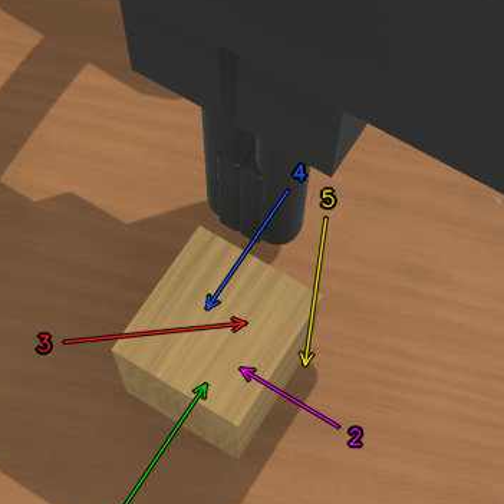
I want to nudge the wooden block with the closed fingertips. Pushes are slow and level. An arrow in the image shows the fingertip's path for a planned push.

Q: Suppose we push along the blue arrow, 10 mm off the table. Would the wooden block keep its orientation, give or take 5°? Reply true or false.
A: false

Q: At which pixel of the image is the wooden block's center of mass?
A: [219, 346]

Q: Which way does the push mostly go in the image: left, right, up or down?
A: down

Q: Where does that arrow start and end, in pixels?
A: From [288, 190] to [207, 308]
